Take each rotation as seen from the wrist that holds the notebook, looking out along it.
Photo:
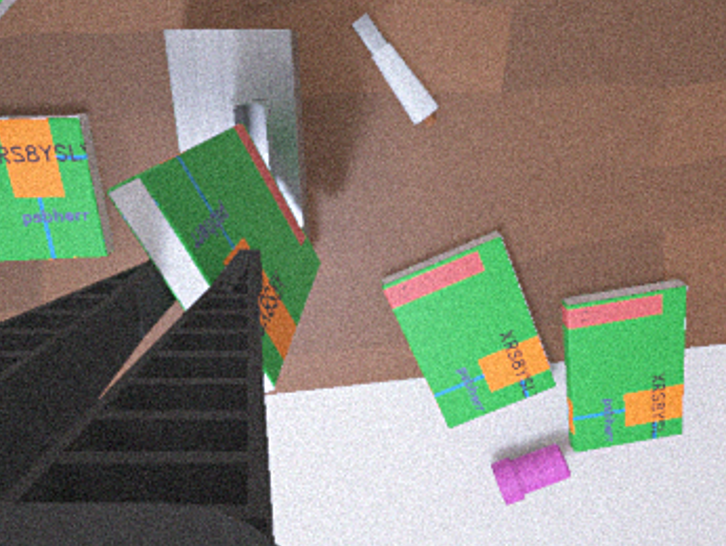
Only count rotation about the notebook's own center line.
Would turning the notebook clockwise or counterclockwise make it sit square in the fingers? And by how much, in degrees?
25° clockwise
